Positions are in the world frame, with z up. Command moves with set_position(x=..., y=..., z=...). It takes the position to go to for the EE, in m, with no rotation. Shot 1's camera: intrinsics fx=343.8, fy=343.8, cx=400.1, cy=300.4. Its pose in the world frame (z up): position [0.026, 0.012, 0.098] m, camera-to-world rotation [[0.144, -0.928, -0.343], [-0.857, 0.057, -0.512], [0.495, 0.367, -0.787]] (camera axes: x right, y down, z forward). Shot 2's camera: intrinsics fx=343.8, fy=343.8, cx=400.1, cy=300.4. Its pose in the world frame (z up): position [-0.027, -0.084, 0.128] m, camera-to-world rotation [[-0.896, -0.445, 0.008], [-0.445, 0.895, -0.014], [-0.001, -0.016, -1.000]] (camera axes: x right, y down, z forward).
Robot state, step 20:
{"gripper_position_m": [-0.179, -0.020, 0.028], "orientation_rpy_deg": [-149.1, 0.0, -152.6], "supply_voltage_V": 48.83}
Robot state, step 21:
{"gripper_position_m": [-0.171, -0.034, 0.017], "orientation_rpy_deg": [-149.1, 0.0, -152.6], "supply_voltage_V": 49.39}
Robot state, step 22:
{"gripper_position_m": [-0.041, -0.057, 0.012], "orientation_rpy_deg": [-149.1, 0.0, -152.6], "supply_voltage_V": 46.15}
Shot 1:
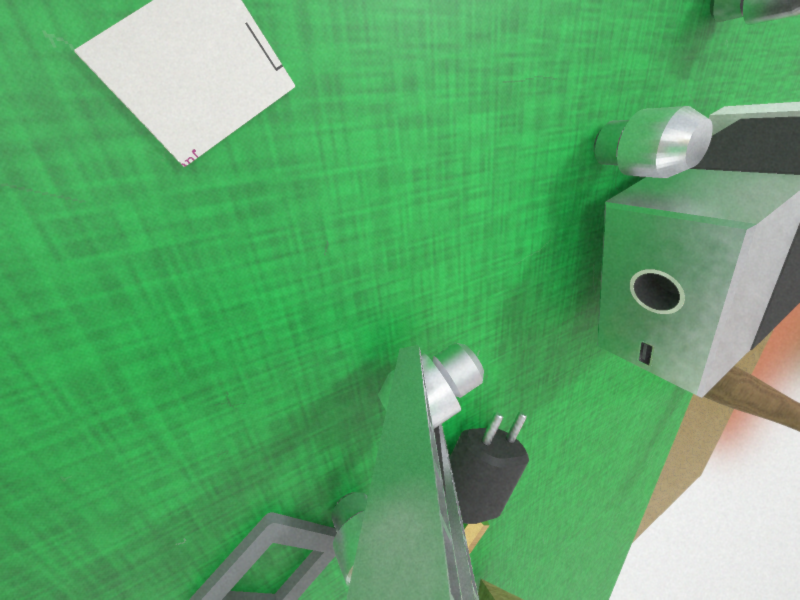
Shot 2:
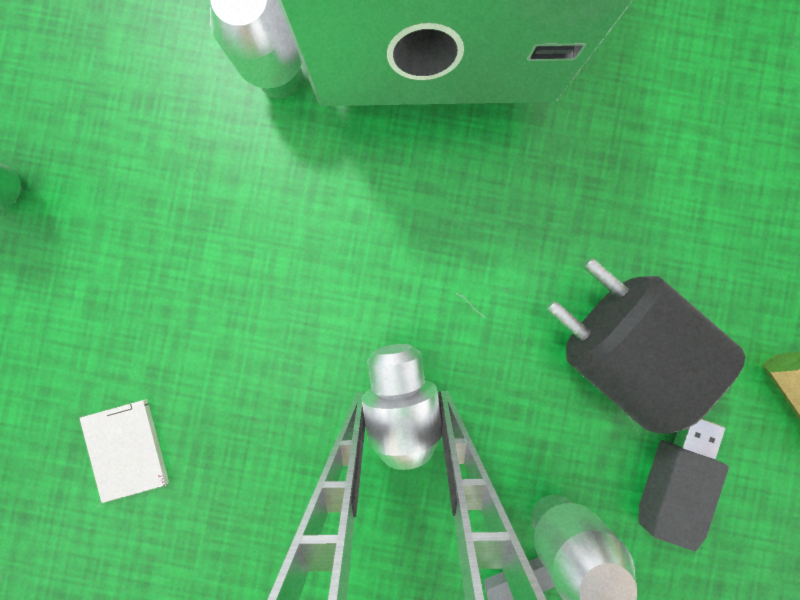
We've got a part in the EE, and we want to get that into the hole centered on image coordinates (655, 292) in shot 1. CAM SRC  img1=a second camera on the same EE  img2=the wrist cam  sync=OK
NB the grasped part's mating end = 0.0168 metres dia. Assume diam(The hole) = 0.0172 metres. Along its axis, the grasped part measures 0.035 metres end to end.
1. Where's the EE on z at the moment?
0.012

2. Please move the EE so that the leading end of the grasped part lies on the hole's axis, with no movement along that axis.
set_position(x=-0.050, y=-0.062, z=0.028)

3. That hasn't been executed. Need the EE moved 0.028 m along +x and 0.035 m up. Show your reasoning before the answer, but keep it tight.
Now at [-0.041, -0.057, 0.012]
Move by [0.028, 0.000, 0.035]
x: -0.041 + 0.028 = -0.013
y: -0.057 + 0.000 = -0.057
z: 0.012 + 0.035 = 0.047
Final answer: set_position(x=-0.013, y=-0.057, z=0.047)
